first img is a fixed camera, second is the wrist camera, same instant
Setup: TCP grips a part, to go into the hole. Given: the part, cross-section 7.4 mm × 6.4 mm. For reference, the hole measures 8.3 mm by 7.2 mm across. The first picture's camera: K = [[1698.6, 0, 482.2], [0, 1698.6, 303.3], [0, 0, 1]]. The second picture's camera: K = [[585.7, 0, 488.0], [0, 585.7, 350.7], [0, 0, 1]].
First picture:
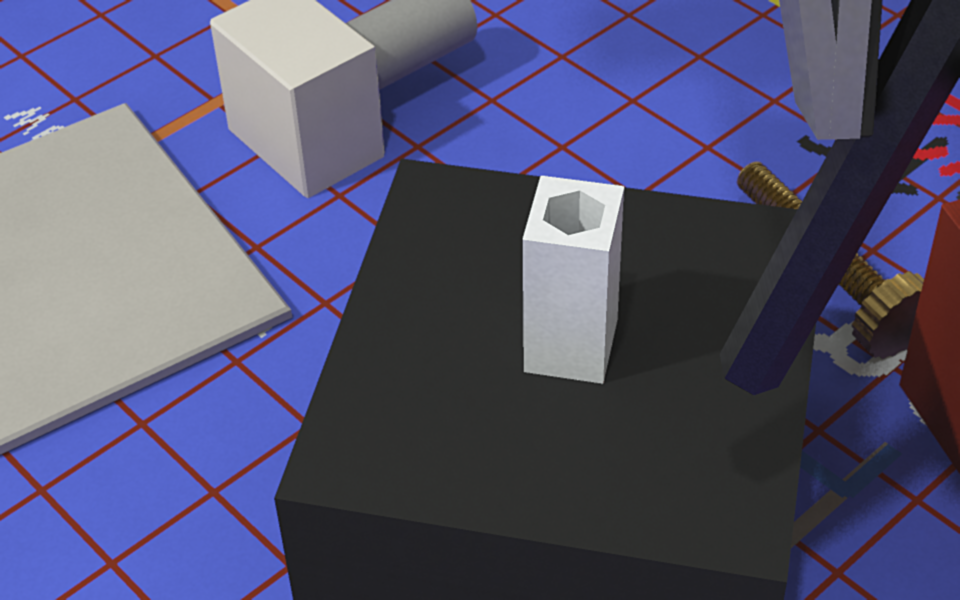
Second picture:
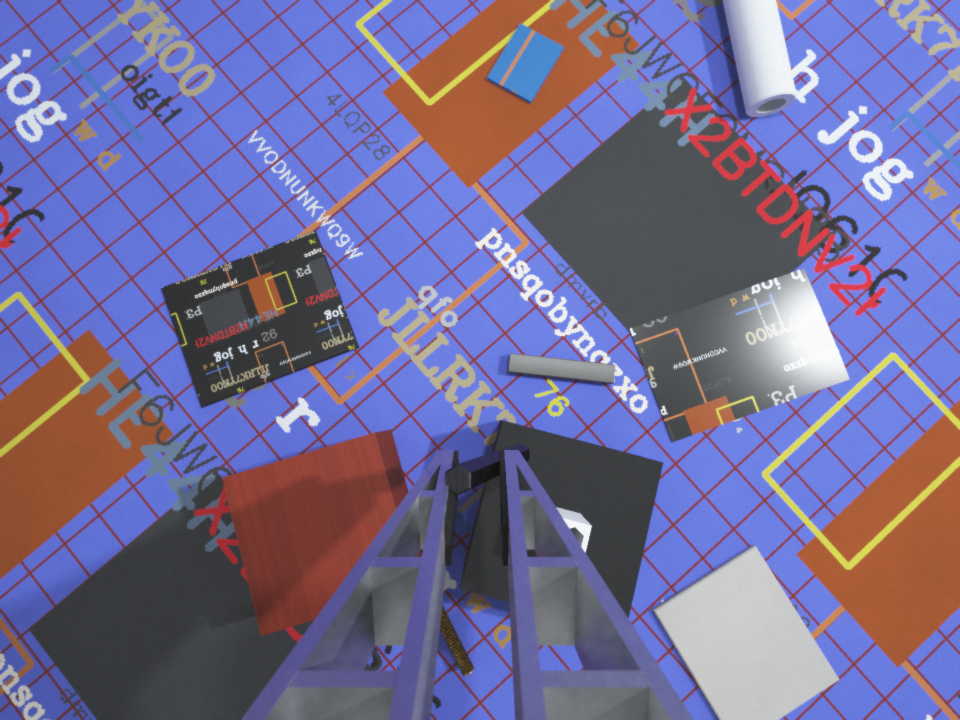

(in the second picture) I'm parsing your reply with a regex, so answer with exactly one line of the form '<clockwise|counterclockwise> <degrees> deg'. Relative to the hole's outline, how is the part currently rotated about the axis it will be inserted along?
counterclockwise 14 deg
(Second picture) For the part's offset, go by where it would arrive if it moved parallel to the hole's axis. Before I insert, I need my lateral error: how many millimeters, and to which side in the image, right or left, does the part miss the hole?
17.2 mm, left
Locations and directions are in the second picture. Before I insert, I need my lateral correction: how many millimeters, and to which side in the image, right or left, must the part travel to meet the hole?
17.2 mm, right
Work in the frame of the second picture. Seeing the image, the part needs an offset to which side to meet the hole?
The right
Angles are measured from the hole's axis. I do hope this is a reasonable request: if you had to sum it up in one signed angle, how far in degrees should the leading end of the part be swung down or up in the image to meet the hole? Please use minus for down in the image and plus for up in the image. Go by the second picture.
-2°
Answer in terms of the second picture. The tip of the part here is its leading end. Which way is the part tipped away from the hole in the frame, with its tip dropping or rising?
rising
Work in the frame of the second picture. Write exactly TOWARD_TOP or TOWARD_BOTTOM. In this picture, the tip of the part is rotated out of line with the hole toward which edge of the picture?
TOWARD_TOP
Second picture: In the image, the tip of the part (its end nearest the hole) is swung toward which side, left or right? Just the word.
right
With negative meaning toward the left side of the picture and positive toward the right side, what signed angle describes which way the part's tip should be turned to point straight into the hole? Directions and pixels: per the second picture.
-17°
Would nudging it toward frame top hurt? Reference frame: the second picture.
Yes
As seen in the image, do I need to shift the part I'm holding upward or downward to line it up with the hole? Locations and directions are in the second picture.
downward
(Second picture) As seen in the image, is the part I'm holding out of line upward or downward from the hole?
upward
